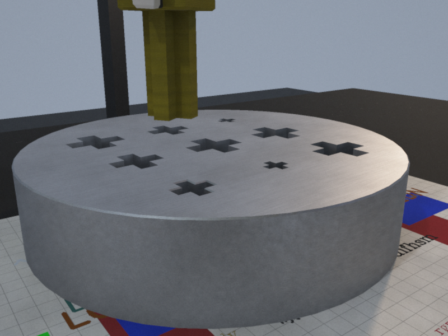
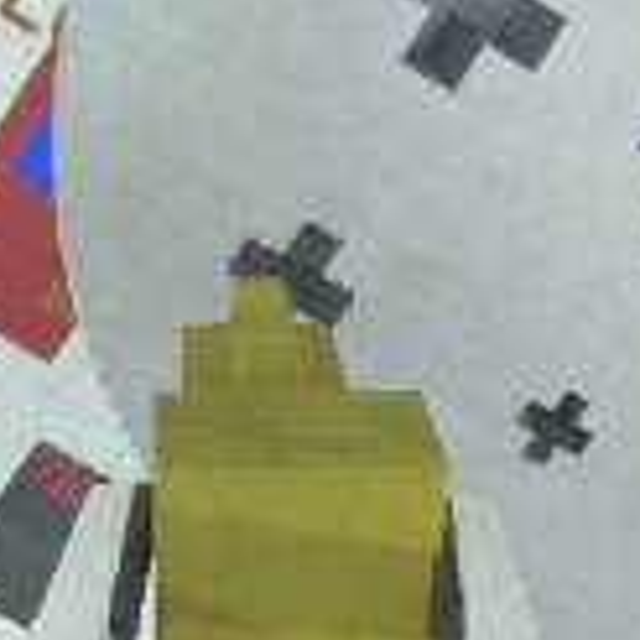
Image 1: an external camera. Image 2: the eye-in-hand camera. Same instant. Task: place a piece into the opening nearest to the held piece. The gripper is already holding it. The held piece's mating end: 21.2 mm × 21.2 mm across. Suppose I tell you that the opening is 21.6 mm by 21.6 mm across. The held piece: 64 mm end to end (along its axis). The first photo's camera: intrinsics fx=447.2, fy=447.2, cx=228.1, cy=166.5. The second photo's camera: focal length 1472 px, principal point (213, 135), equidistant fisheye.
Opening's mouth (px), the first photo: (193, 187)
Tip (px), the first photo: (172, 115)
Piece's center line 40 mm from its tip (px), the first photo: (169, 21)
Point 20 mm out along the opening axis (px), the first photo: (192, 147)
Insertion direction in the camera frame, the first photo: [0.00, 0.95, 0.30]
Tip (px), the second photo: (254, 346)
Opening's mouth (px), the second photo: (291, 284)
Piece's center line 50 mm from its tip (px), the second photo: (286, 526)
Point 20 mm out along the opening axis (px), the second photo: (303, 332)
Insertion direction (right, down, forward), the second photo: [-0.05, -0.27, 0.96]
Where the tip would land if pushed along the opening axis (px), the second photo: (238, 257)
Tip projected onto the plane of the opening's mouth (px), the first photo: (175, 192)
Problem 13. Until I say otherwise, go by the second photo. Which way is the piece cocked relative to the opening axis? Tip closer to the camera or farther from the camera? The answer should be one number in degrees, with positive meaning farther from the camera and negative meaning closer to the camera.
0
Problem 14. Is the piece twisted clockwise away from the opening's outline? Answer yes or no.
No
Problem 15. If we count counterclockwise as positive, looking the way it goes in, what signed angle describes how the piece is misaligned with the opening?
30°
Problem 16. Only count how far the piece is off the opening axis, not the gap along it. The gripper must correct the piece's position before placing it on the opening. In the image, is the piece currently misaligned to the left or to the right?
To the left
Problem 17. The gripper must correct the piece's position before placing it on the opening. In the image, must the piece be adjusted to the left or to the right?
To the right
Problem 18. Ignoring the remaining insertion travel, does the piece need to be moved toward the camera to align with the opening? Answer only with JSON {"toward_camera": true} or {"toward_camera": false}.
{"toward_camera": false}
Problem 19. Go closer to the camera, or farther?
Farther.
